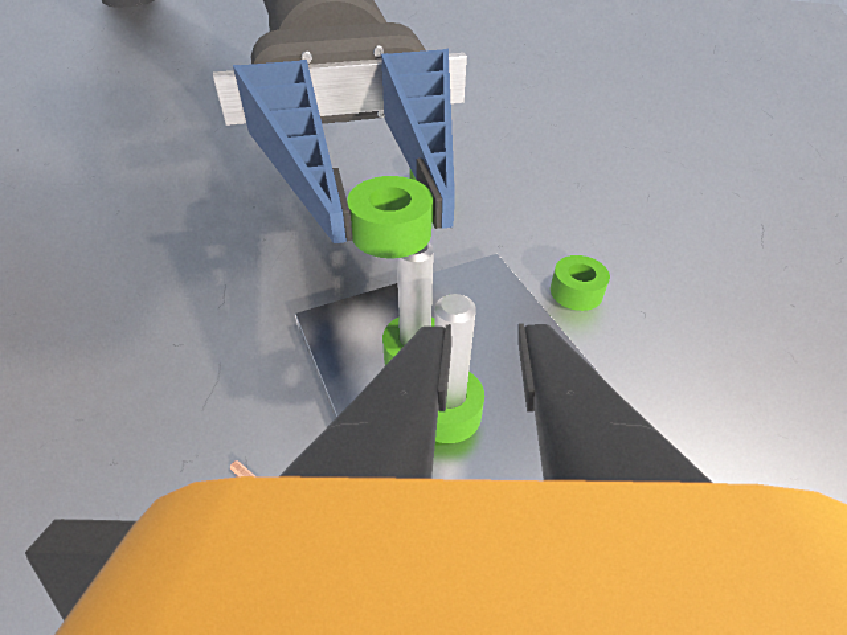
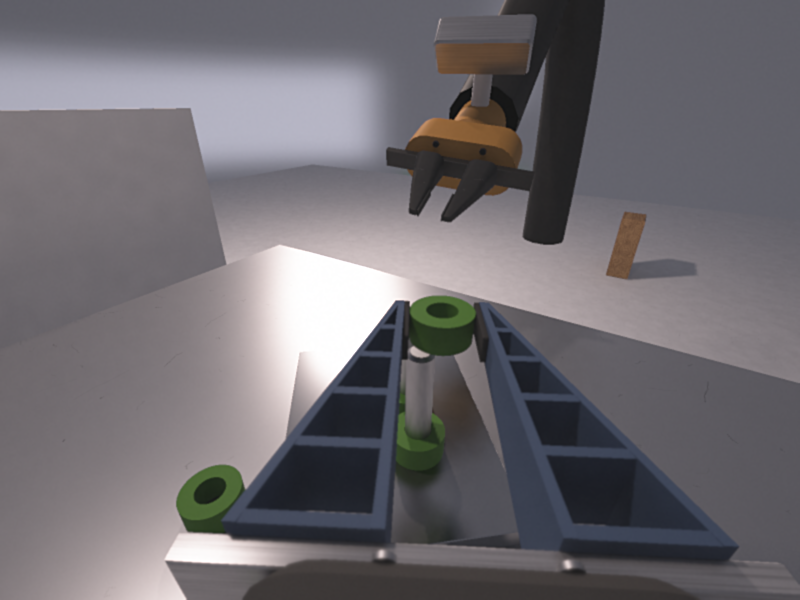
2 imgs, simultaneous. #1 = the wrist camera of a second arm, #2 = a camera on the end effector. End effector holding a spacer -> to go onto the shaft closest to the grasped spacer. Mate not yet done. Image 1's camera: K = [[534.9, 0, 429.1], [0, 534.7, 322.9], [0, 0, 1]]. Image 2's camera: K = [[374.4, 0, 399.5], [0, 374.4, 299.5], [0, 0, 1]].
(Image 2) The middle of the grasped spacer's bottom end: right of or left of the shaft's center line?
right
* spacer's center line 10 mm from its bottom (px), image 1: x=390, y=210
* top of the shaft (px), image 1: x=415, y=246
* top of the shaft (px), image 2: x=420, y=350
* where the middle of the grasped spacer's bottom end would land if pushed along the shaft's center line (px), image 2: x=439, y=351
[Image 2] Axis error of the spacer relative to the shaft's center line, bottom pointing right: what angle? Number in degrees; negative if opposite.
0
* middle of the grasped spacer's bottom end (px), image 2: x=440, y=337
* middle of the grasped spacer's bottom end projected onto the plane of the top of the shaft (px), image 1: x=392, y=249
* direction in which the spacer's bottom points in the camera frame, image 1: [-0.02, 0.68, 0.73]
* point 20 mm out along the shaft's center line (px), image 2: x=422, y=315
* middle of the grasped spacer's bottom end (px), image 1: x=391, y=233
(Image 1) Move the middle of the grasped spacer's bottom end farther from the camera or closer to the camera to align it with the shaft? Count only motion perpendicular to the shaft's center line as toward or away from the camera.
farther
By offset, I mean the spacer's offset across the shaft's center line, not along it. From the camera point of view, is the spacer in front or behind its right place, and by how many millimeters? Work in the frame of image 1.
In front, 2.0 mm
